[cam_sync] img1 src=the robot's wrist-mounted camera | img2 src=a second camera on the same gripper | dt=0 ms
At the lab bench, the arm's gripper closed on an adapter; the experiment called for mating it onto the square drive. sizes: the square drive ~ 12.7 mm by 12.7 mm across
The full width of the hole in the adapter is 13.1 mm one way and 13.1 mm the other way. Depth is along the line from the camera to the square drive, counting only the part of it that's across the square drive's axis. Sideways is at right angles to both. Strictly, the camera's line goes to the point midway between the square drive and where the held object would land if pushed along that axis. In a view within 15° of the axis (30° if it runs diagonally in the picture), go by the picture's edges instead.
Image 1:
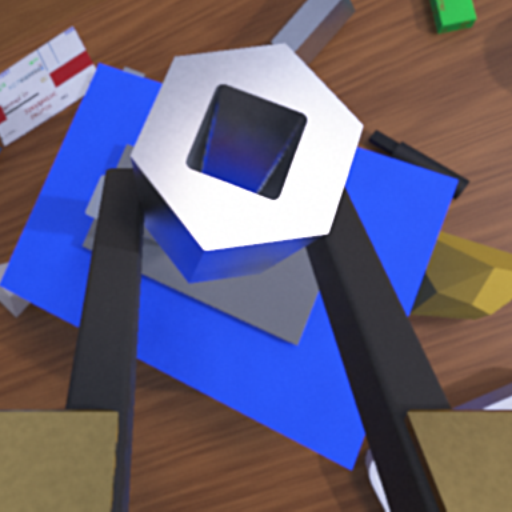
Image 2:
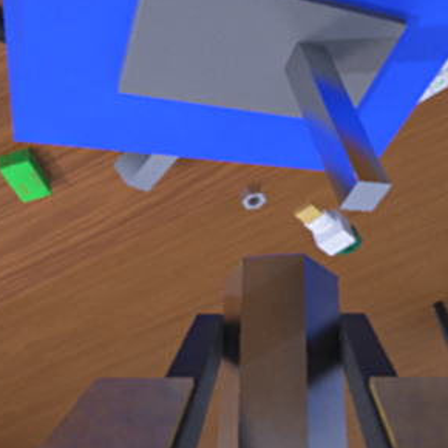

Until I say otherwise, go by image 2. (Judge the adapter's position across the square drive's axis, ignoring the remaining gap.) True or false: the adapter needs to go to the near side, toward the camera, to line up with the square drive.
False
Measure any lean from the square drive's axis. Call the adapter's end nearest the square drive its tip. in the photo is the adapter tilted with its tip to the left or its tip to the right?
right
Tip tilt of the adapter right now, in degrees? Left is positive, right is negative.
-16°
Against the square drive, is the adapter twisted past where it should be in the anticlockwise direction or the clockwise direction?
anticlockwise
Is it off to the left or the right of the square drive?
left
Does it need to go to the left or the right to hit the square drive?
right
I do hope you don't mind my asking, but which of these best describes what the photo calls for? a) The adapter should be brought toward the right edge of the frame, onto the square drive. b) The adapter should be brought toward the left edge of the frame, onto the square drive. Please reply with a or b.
a
